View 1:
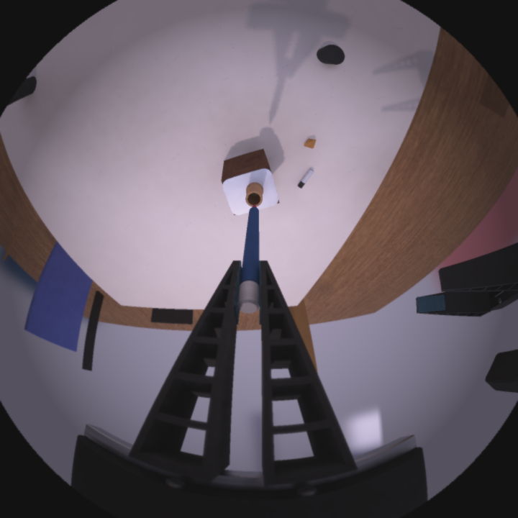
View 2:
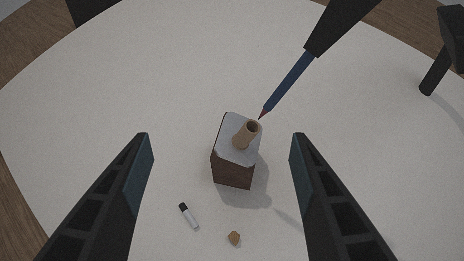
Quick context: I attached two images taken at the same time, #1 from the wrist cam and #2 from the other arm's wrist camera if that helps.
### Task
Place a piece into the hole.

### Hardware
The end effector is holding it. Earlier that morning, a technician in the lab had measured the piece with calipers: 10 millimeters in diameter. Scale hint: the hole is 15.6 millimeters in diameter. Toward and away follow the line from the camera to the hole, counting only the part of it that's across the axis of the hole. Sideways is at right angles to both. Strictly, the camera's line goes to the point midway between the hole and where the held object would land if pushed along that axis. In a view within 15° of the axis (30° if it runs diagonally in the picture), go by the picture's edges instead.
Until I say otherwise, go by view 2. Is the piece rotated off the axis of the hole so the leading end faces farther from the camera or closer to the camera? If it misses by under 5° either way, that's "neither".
neither

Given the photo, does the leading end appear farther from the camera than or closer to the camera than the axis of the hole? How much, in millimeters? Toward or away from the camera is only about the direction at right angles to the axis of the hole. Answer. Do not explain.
closer, 1.1 mm

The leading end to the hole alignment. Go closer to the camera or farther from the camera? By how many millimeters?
farther, 1.1 mm

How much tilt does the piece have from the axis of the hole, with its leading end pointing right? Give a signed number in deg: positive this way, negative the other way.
-0.1
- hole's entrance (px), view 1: (254, 199)
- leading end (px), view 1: (254, 204)
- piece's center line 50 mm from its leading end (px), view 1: (253, 222)
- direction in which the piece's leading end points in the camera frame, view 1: [0.00, -0.58, 0.81]
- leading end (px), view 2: (258, 119)
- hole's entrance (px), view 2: (252, 126)
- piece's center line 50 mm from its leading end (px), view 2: (278, 93)
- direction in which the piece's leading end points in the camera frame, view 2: [-0.33, 0.47, 0.82]
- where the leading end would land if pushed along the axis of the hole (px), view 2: (252, 126)
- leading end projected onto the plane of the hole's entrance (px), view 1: (254, 199)
